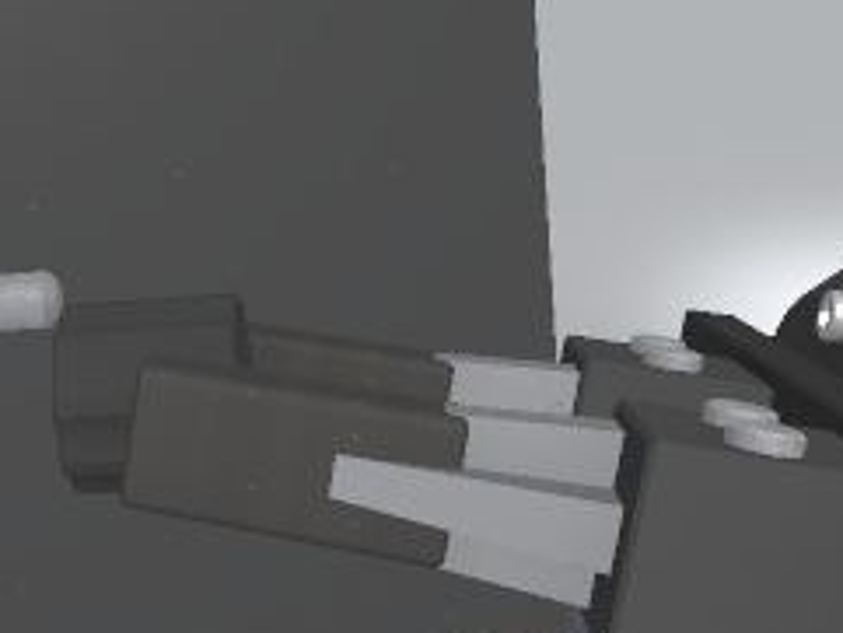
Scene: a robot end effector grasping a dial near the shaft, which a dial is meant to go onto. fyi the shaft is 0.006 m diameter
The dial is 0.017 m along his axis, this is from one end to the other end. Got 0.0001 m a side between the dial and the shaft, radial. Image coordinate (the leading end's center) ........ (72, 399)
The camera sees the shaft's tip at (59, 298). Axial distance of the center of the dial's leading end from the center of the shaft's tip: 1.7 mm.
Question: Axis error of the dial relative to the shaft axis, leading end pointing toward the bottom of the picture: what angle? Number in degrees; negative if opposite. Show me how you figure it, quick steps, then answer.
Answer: Leading end at (72, 399)
10 mm back along its center line: (170, 393)
If it were straight, that would be at (170, 393)
The difference has a component of 0.0 px toward the bottom of the picture
At about 10.02 px/mm, that's 0.0 / 10.02 = 0.0 mm
Its back end leans asin(0.0 / 10) = 0° that way
Answer: 0
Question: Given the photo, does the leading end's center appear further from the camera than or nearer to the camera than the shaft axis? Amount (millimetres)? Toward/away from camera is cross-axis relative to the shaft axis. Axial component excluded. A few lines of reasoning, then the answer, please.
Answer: Leading end at (72, 399), shaft at (59, 298)
Gap along the axis ≈ 1.7 mm
Pushed straight on, it lands at (56, 400)
Its miss has a component of 10.1 px nearer to the camera
Scale that way ≈ 2.18 px/mm
Offset = 10.1 / 2.18 = 4.6 mm
Answer: 4.6 mm nearer
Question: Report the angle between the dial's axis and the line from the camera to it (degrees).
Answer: 77
